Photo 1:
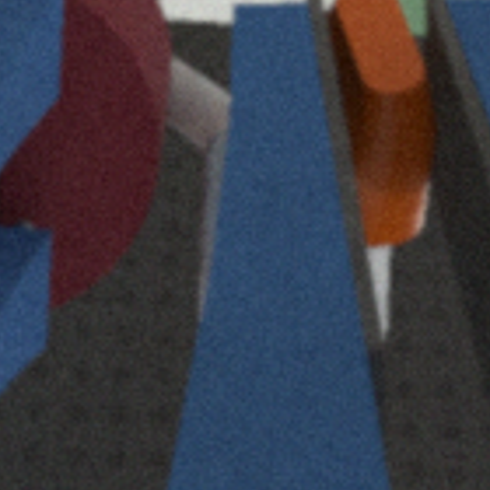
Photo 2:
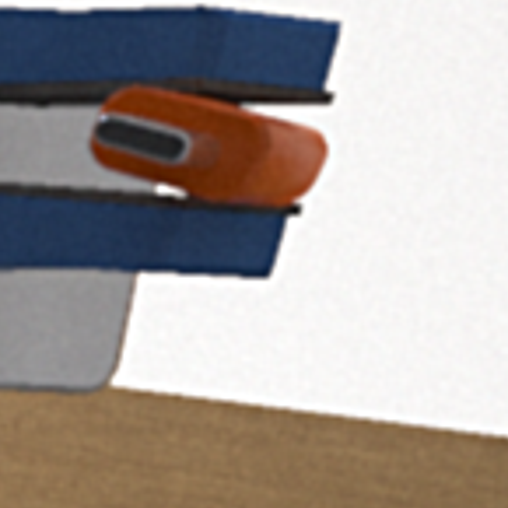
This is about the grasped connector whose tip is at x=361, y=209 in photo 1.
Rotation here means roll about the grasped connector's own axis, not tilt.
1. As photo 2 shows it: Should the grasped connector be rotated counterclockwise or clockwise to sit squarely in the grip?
Counterclockwise

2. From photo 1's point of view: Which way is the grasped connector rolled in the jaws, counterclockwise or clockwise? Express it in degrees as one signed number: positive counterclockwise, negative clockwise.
+12

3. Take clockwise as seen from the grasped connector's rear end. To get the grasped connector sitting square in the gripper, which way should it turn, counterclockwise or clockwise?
Clockwise

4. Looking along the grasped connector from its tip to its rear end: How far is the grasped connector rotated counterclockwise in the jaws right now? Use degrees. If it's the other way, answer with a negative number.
-12
